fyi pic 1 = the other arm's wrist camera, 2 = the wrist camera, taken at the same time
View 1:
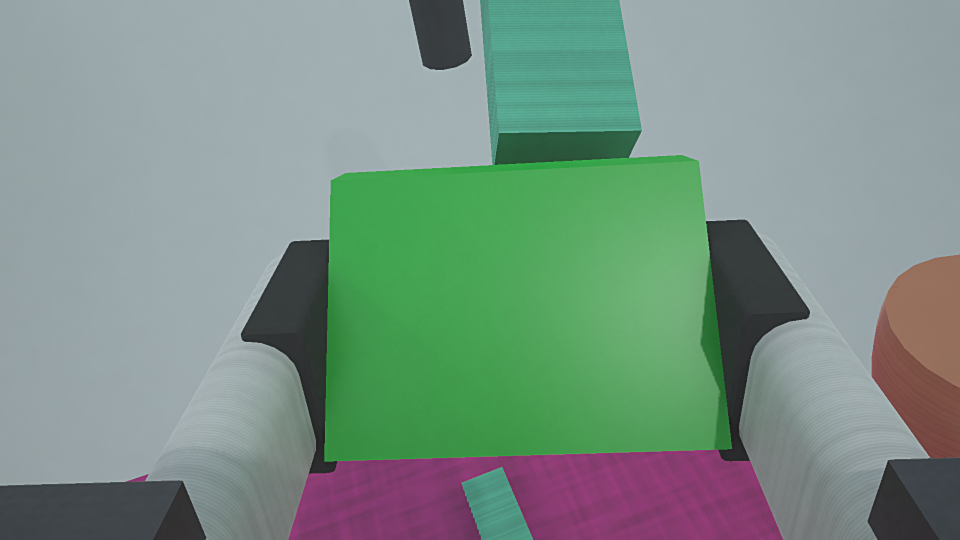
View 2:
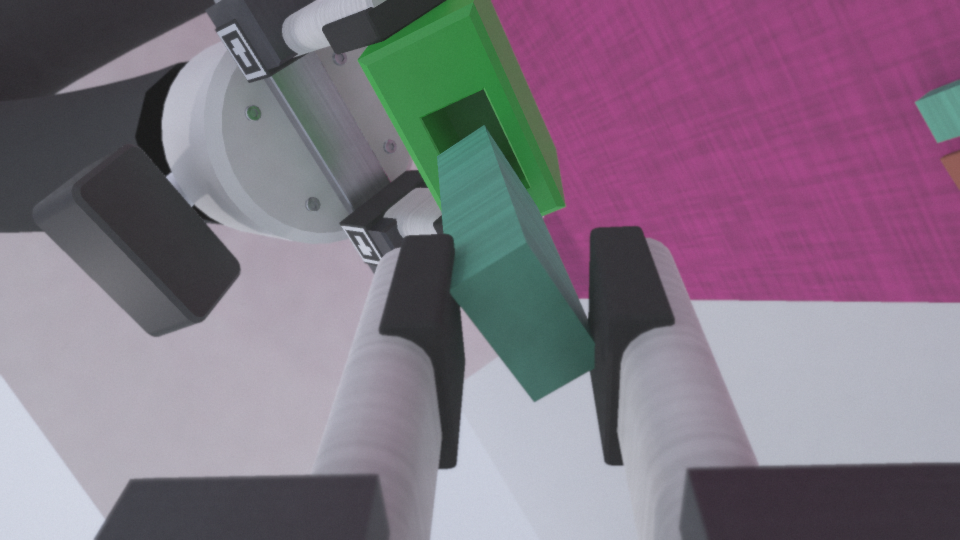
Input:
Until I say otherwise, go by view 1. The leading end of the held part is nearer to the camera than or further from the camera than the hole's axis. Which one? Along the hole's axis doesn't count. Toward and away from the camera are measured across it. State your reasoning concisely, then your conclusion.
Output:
View 1: tip at [564, 153], hole at [538, 193]
View 2: tip at [488, 182], hole at [477, 154]
Let g be the gap along the axis, d the offset away from view 1's camera, and s the offset to the right in view 1
s ≈ 4.4 mm
In view 1 it looks 6.2 mm out along the axis: 0.94 g - 0.34 d + 0.01 s = 6.2
In view 2 it looks 3.1 mm across the axis (right is positive): 0.89 d + 0.46 s = 3.1
Solving: g = 7.0 mm, d = 1.2 mm
Answer: further
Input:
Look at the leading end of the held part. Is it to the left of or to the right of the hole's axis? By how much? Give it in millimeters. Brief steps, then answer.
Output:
Tip at [564, 153], hole at [538, 193]
Gap along the axis ≈ 7.0 mm
Pushed straight in, it lands at [567, 194]
Its miss has a component of 28.2 px to the right
Scale that way ≈ 6.42 px/mm
Offset = 28.2 / 6.42 = 4.4 mm
Answer: 4.4 mm right
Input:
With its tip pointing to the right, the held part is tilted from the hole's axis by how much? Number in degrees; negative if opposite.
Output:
3
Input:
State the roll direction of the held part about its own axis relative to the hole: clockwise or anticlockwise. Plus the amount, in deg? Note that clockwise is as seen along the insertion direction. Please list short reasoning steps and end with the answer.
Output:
Across its tip, its midline runs from [495, 154] to [631, 151]
Matched to the hole, that would run from [495, 158] to [633, 146]
So it's rolled about 7° anticlockwise
Answer: 7° anticlockwise
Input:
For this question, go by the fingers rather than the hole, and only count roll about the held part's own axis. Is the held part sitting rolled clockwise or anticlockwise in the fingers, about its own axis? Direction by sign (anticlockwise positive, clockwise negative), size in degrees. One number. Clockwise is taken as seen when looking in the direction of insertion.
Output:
29
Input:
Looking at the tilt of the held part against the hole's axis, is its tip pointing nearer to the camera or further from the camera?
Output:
nearer
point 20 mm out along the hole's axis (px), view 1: [532, 77]
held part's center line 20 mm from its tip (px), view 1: [552, 52]
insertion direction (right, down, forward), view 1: [0.03, 0.97, -0.24]
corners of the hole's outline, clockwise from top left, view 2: [421, 118], [483, 89], [530, 188], [471, 212]
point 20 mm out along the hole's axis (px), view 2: [473, 191]
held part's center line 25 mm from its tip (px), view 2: [500, 224]
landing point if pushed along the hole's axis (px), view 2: [489, 169]
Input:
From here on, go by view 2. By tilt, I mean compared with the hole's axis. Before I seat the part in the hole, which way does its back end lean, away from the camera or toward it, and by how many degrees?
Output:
Toward the camera, by 6 degrees.
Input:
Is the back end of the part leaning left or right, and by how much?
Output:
Right, 6°
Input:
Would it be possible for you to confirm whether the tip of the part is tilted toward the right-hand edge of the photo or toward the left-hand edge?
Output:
It is tilted toward the left-hand edge.
